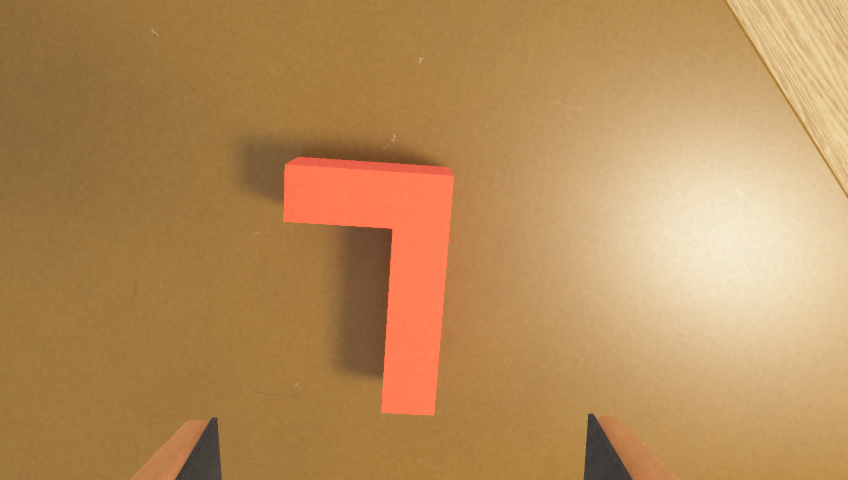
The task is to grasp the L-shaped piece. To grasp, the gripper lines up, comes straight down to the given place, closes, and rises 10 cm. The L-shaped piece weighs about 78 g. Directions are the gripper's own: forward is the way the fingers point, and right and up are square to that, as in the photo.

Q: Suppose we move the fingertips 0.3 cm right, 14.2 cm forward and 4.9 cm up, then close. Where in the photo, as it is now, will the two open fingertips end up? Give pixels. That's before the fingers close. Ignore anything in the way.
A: (321, 144) and (501, 145)

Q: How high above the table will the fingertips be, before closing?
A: 0.7 cm

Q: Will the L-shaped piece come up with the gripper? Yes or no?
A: No

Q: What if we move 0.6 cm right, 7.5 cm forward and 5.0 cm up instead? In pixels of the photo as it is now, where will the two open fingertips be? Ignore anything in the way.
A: (300, 158) and (544, 159)

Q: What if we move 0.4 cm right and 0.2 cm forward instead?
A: (241, 445) and (600, 441)

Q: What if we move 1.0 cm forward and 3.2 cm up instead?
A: (224, 278) and (581, 277)

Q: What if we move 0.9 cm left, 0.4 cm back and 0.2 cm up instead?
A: (165, 455) and (546, 450)

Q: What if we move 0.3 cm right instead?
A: (236, 451) and (600, 447)
